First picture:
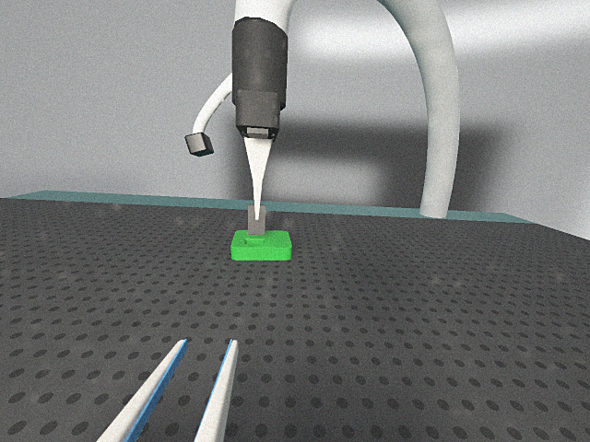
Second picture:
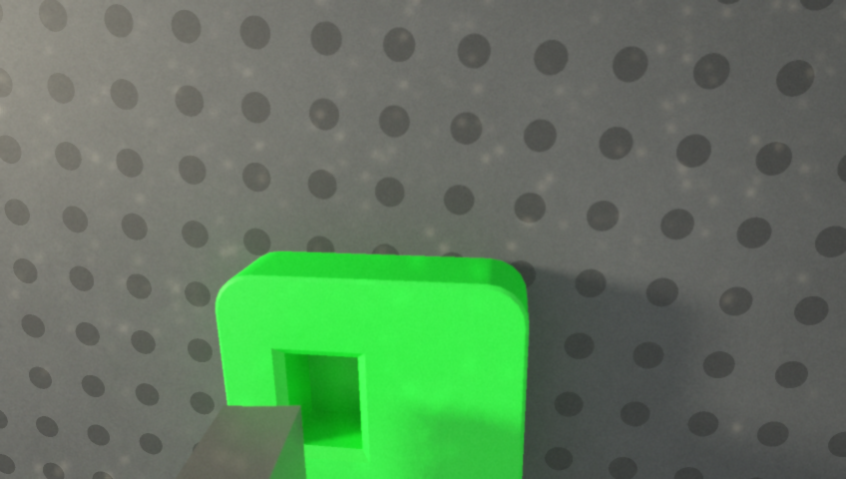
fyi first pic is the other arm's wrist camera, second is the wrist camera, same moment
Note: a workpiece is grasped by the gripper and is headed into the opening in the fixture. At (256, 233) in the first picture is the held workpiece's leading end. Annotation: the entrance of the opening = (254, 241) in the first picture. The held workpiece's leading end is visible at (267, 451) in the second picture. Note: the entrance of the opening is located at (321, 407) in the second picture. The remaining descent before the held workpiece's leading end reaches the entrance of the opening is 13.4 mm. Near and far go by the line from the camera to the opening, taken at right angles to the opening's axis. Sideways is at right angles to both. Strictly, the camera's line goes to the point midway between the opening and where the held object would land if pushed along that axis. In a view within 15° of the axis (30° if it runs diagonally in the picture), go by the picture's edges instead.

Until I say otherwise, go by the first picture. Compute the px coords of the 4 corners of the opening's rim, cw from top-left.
(246, 238), (263, 238), (263, 243), (245, 243)
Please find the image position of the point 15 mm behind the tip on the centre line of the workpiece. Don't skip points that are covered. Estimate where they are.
(256, 222)
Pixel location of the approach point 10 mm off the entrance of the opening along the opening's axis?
(254, 234)
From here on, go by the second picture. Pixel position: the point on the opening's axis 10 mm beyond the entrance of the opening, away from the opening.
(305, 434)
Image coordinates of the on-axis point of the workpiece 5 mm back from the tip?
(260, 467)
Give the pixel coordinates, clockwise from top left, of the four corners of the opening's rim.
(280, 357), (355, 361), (360, 454), (289, 449)
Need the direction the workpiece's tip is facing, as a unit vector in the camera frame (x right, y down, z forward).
[0.02, -0.30, 0.95]
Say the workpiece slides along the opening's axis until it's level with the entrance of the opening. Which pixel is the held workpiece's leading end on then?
(292, 413)
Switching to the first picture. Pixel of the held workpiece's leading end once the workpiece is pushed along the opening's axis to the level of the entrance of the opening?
(256, 242)
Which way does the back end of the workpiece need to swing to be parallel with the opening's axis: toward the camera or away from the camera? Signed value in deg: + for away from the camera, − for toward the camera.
-6
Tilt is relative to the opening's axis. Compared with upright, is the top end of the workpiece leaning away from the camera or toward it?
away
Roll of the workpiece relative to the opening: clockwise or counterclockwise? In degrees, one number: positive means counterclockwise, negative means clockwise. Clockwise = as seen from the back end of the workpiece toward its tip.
0
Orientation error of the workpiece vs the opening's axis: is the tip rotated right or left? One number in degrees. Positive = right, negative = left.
0
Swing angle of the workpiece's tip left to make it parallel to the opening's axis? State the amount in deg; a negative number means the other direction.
0
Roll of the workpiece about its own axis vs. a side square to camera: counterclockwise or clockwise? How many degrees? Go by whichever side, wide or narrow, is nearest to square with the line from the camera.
Unclear from this view: probably between 20° clockwise and 8° counterclockwise. A closer look or another angle would help.
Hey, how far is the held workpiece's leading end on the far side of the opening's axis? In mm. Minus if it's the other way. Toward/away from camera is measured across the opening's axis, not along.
-6.9
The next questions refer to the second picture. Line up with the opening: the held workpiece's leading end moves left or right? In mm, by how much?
Right, 4.7 mm
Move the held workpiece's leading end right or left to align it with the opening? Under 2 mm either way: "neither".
Right
